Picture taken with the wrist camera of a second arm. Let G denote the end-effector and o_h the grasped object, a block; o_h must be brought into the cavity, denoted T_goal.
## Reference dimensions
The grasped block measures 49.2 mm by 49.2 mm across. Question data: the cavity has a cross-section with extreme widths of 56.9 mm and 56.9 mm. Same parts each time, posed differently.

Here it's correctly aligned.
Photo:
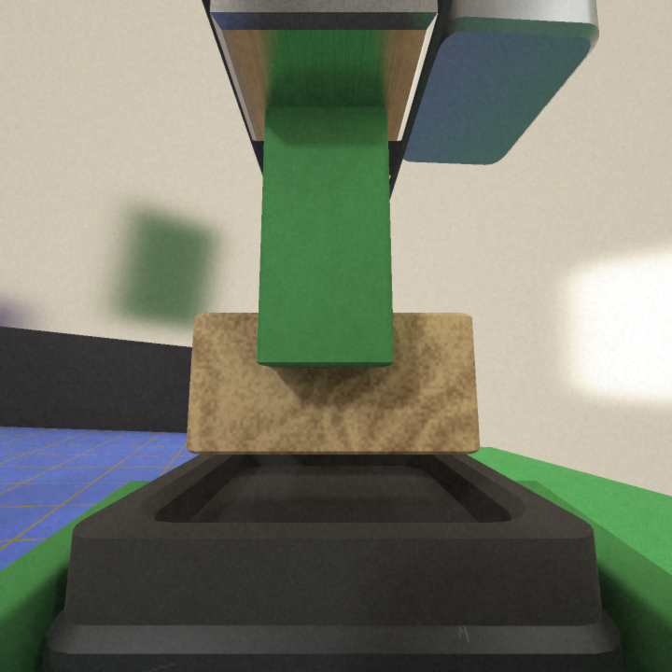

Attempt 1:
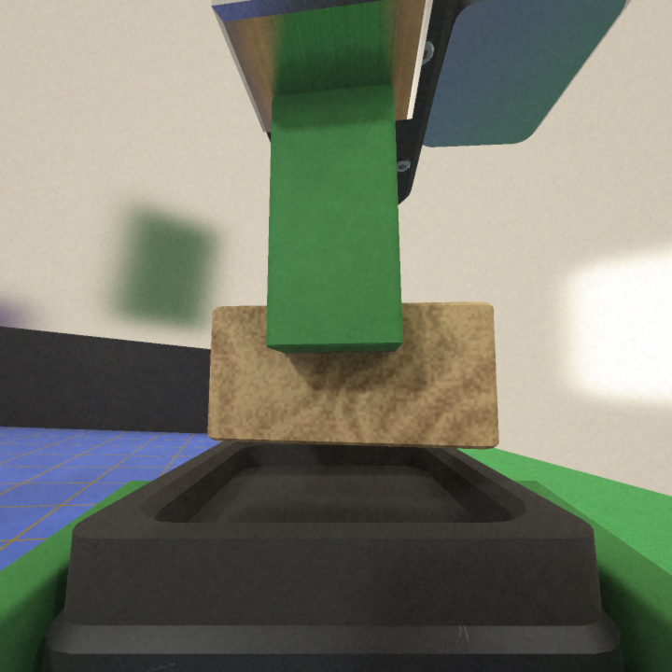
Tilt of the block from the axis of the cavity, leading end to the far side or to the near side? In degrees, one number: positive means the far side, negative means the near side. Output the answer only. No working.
3
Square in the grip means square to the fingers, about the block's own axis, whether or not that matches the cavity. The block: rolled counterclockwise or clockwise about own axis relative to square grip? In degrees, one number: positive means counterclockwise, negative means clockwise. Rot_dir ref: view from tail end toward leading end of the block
0
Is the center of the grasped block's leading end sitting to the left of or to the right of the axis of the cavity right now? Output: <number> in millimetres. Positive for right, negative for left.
4.5

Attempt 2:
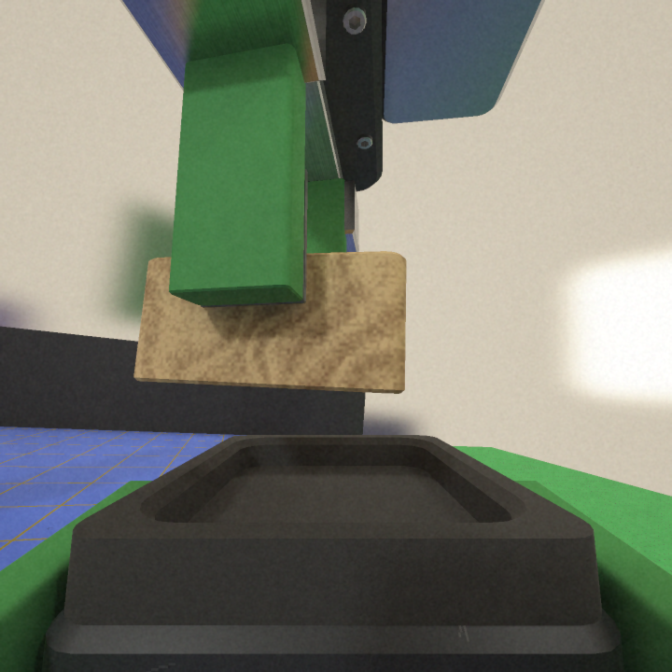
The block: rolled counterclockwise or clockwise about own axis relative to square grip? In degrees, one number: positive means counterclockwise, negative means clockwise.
0
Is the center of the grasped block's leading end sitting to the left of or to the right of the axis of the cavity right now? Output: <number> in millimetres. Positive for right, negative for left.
-9.1

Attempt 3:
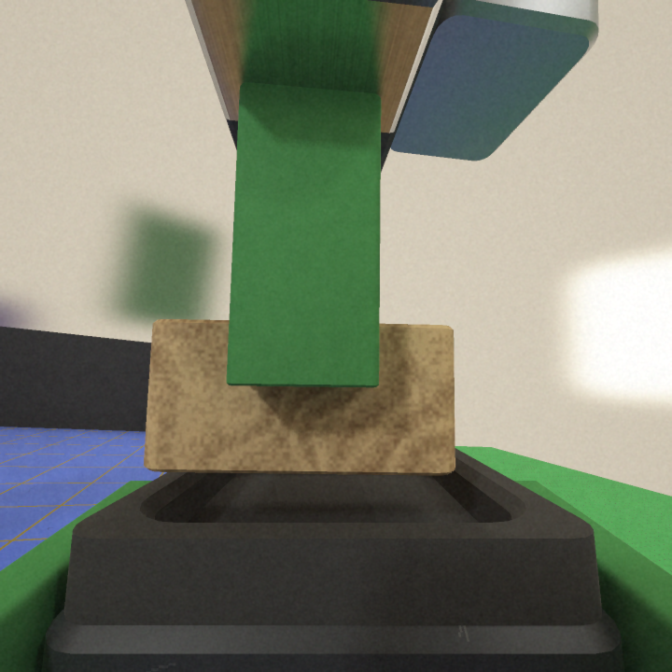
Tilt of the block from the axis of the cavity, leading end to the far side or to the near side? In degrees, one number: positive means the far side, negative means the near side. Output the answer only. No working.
3
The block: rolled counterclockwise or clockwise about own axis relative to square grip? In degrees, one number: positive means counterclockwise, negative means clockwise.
-4
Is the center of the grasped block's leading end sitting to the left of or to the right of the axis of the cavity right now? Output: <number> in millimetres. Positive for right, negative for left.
-5.5

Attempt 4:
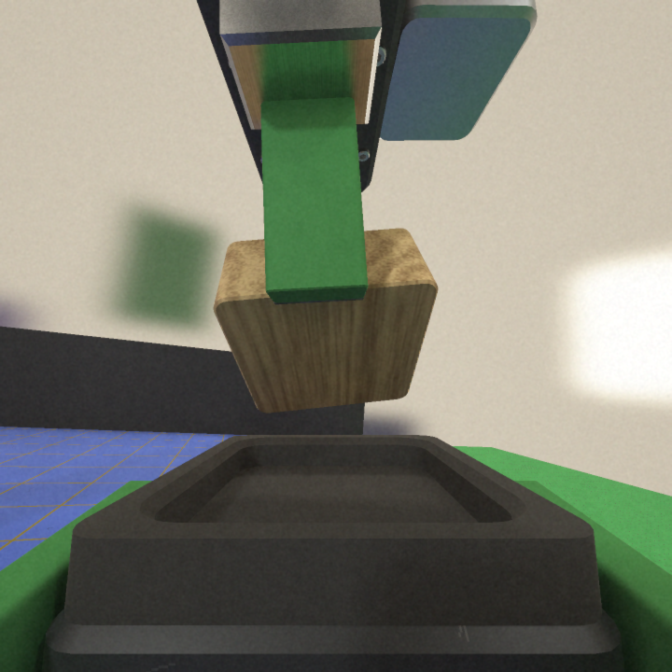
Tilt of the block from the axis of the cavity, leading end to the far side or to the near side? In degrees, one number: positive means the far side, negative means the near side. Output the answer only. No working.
-34
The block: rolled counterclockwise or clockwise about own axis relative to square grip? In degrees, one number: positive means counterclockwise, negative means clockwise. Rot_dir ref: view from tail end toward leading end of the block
2
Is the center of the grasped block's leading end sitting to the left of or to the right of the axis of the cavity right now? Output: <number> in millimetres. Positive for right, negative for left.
-0.4

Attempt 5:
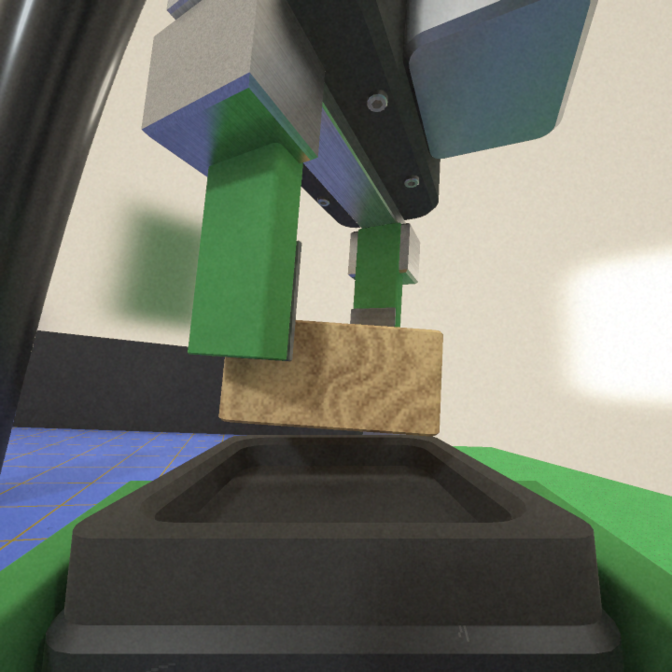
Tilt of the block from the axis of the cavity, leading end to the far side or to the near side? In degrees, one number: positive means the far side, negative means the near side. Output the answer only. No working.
2
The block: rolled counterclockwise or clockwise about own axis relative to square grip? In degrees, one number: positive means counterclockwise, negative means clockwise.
29
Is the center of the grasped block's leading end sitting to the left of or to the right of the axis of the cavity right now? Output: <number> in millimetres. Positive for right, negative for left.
-1.0

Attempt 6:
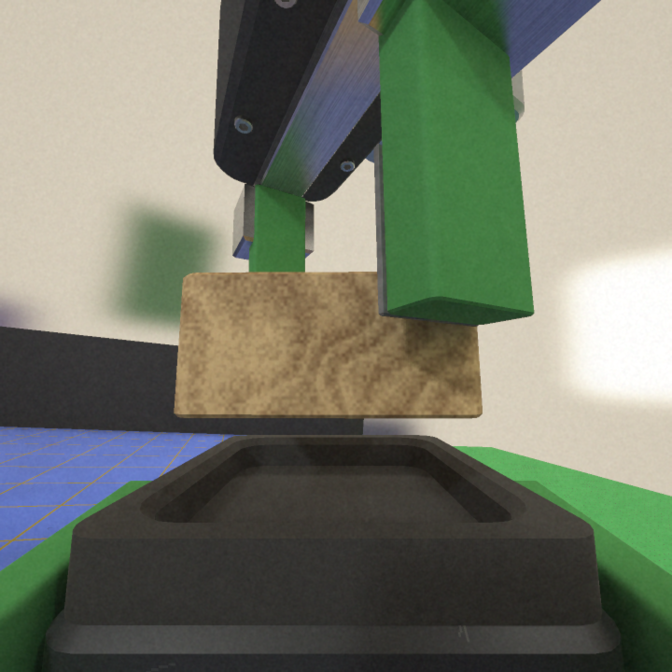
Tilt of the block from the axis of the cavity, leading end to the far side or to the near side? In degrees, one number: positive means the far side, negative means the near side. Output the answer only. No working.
0
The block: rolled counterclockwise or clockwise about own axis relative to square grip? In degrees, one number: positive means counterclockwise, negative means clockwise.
-30
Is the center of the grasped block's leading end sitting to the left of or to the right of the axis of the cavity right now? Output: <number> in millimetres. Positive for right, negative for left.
-0.6

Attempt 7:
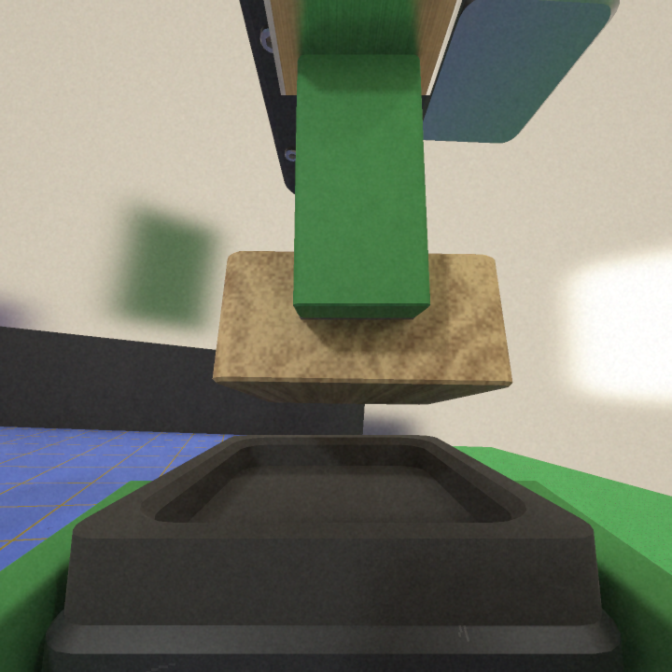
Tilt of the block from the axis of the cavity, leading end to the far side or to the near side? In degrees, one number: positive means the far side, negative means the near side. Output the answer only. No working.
-8
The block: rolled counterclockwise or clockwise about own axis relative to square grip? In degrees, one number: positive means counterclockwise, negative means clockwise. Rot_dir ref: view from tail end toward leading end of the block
0
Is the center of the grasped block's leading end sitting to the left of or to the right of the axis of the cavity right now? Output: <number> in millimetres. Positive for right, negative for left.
4.8
